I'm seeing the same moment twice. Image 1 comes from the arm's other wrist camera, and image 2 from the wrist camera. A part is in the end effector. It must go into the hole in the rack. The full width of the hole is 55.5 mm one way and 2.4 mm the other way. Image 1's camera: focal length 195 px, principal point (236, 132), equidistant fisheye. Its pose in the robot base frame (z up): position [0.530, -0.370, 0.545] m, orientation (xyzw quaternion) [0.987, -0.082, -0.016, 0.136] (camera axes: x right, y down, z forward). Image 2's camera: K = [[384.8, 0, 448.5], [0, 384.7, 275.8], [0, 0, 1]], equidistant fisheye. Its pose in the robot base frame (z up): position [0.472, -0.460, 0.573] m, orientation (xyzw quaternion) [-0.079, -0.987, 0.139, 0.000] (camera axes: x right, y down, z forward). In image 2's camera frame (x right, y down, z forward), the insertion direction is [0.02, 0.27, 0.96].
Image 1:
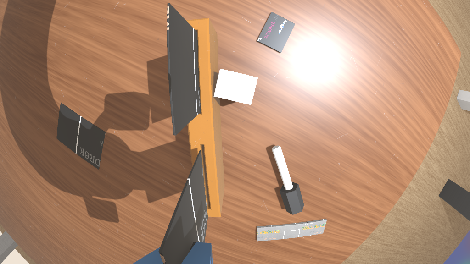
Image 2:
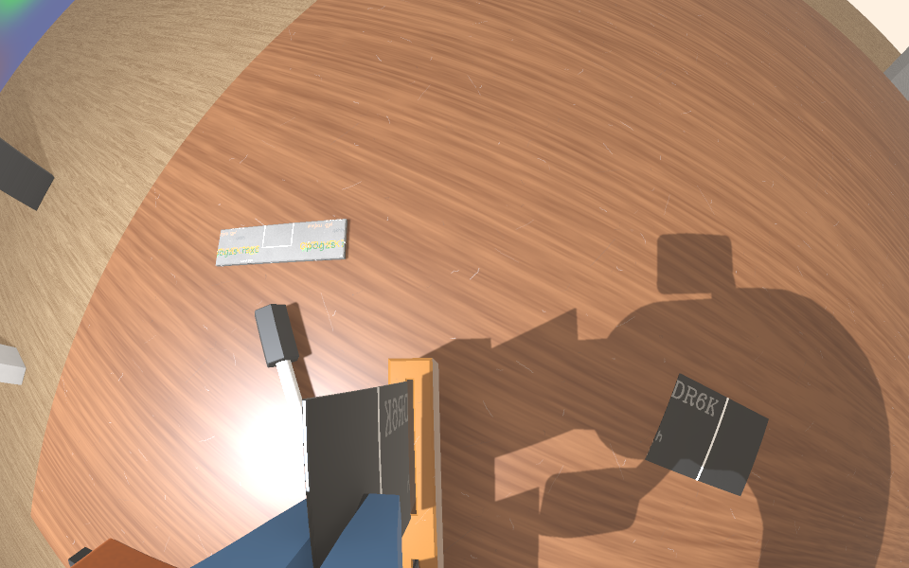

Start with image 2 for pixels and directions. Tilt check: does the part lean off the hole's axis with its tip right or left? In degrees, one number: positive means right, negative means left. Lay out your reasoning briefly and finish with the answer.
Tip at (407, 452)
50 mm back along its center line: (371, 494)
If it were straight, that would be at (381, 487)
The difference has a component of 10.5 px left
At about 4.02 px/mm, that's 10.5 / 4.02 = 2.6 mm
Its back end leans asin(2.6 / 50) = 3° that way, so its tip points right
Answer: 3

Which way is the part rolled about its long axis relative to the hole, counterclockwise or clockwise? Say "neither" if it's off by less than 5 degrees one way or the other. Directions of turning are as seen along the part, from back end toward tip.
neither

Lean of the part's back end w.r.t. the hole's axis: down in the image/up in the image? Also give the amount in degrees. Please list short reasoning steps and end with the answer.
Tip at (407, 452)
50 mm back along its center line: (371, 494)
If it were straight, that would be at (381, 487)
The difference has a component of 8.2 px down in the image
At about 3.75 px/mm, that's 8.2 / 3.75 = 2.2 mm
Its back end leans asin(2.2 / 50) = 3° that way, so its tip points up in the image
Answer: Down, 3 degrees

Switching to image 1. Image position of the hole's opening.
(205, 180)

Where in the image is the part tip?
(203, 186)

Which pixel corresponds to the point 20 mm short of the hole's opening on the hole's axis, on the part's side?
(200, 195)

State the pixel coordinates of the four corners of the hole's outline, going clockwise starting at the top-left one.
(200, 144), (203, 144), (210, 209), (207, 209)

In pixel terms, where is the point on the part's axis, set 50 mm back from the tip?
(193, 235)

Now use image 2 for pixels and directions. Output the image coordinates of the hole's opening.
(411, 448)

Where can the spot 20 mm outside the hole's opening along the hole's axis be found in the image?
(404, 458)

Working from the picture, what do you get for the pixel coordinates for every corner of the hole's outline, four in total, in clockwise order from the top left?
(406, 379), (412, 379), (416, 514), (410, 514)

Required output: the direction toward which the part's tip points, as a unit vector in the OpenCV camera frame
[0.07, 0.23, 0.97]

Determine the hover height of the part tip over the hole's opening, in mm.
8.6 mm

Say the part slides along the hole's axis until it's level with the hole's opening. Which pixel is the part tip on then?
(410, 448)

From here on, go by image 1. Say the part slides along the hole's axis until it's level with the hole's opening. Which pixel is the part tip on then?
(205, 180)

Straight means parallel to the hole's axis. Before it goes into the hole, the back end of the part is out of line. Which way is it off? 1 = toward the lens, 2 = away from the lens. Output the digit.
1
